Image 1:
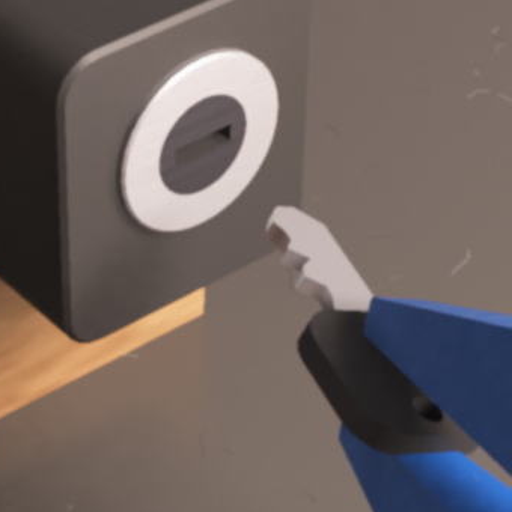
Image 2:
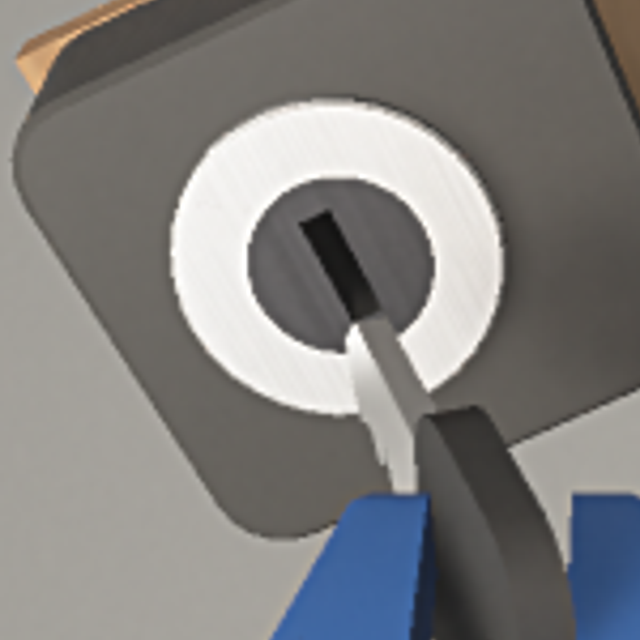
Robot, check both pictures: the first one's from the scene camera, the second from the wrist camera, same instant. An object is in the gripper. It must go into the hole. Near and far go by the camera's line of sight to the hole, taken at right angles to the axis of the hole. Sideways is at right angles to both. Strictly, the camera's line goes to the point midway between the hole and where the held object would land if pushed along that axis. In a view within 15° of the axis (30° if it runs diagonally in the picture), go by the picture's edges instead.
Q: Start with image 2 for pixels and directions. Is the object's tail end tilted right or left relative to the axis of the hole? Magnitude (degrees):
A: right, 13.8°

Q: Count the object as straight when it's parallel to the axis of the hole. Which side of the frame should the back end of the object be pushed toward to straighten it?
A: Left

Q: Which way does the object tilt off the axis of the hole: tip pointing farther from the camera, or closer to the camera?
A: closer

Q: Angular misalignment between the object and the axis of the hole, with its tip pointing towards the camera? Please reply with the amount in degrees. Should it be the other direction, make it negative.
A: 9.0

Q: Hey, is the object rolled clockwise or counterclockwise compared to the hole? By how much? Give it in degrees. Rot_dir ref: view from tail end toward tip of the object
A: clockwise, 22.7°
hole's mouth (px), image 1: [203, 145]
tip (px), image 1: [281, 213]
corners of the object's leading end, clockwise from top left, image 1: [277, 206], [293, 207], [285, 221], [268, 220]
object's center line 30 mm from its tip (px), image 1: [396, 384]
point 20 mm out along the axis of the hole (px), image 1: [305, 217]
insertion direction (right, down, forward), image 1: [-0.57, -0.46, 0.68]
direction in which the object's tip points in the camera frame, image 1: [-0.35, -0.65, 0.67]
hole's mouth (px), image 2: [341, 267]
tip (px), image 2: [363, 352]
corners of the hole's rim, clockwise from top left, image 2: [298, 223], [329, 208], [383, 309], [353, 323]
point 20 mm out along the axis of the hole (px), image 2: [344, 368]
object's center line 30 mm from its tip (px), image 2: [493, 608]
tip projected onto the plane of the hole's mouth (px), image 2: [359, 270]
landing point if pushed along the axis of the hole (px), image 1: [197, 154]

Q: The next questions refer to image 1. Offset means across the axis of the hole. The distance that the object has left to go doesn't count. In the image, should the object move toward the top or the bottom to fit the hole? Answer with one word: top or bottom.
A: top
